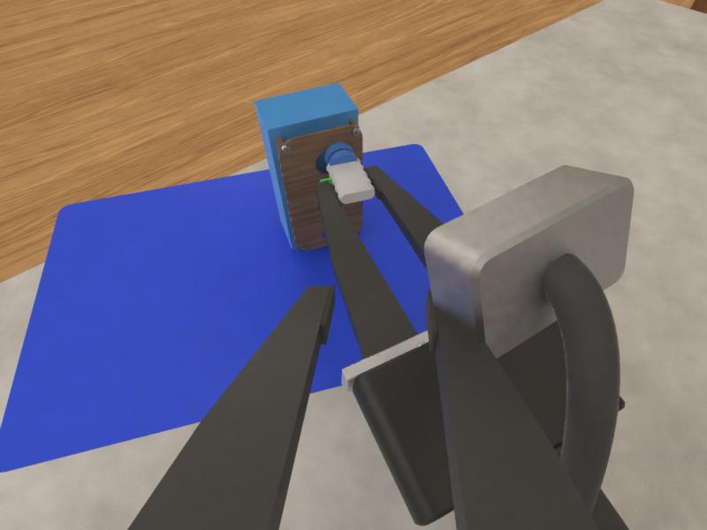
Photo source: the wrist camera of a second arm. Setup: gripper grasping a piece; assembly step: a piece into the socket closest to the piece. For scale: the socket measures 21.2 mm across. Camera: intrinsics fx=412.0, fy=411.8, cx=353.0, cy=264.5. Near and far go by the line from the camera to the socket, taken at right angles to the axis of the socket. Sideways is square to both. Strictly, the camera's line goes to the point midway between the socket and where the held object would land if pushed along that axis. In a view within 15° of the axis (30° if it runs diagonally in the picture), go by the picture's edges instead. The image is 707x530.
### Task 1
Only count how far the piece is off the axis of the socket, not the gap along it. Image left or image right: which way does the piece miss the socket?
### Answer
Image right
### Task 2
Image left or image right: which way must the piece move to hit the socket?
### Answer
Image left
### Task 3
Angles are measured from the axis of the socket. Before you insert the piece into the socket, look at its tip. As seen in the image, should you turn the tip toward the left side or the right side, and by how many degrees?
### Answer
The left side, 4 degrees
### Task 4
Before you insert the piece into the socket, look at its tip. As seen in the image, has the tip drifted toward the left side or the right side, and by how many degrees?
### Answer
The right side, 4 degrees
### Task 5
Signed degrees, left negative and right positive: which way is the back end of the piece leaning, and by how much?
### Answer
-4°
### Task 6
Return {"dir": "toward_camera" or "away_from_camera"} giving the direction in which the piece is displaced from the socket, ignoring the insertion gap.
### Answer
{"dir": "toward_camera"}
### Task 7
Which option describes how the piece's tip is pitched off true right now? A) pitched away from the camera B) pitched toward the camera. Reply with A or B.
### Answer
A
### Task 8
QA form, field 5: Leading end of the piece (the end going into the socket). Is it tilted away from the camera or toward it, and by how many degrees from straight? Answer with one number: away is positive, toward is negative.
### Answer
6°
